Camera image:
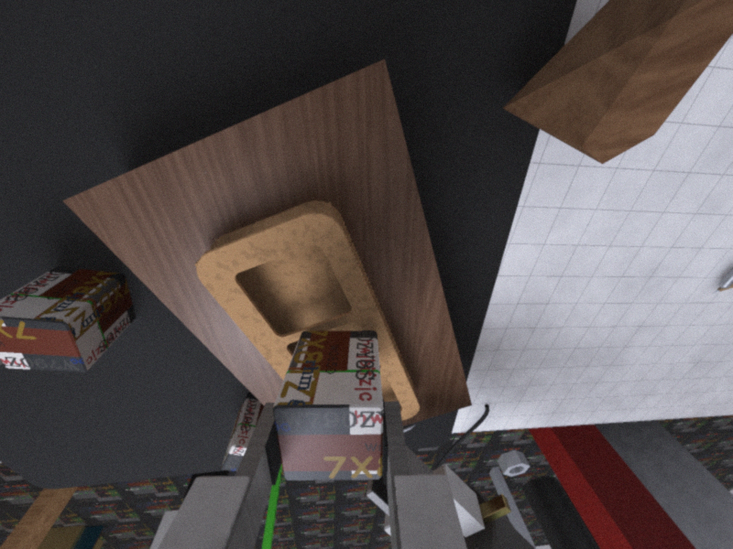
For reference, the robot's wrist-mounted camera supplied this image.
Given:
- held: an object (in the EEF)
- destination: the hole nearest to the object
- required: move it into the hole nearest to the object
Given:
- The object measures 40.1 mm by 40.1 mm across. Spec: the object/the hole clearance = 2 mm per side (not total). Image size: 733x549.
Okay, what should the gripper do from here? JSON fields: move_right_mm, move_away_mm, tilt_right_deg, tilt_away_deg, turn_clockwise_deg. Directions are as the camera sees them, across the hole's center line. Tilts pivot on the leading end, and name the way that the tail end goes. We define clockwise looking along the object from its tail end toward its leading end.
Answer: {"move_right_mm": -2.5, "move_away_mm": 6.2, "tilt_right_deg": 6, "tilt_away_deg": 11, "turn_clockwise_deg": -20}

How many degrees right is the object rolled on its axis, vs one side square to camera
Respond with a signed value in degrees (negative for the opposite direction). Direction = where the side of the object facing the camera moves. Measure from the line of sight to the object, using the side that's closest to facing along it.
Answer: -8
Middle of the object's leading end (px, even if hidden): x=340, y=361
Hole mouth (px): x=336, y=358
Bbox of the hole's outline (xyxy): [283, 319, 382, 390]
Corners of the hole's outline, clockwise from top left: x=283, y=345, x=357, y=319, x=382, y=369, x=317, y=390
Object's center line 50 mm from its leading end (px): x=330, y=445
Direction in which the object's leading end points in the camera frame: [0.00, -0.36, 0.93]
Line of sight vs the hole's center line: 48°
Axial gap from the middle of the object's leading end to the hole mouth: 8 mm
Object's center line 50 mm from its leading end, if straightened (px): x=343, y=458
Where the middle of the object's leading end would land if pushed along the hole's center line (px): x=340, y=350
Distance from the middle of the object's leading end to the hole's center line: 7 mm
